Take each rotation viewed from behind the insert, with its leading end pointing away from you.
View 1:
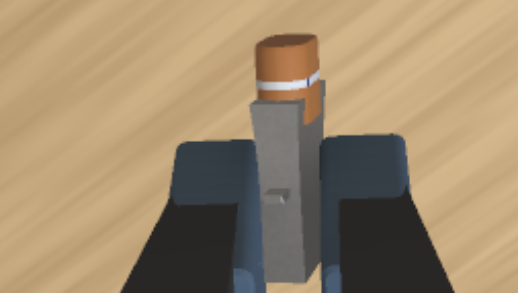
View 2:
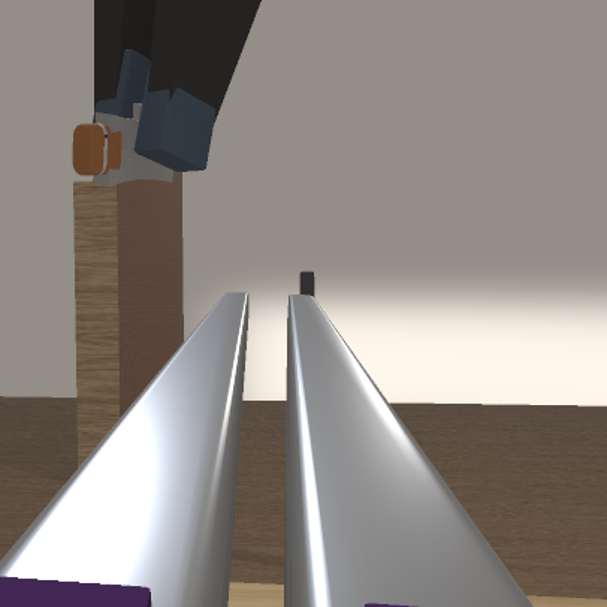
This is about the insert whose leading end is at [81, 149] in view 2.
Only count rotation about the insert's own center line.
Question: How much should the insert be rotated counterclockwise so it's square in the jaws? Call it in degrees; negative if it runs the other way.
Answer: -11
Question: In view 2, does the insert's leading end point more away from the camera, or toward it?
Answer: Toward
